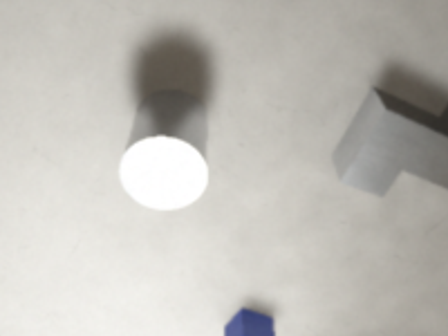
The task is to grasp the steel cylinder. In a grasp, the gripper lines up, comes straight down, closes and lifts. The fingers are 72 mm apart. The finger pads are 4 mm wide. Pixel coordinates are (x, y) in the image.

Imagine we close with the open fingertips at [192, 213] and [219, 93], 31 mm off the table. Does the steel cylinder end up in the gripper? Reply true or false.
false
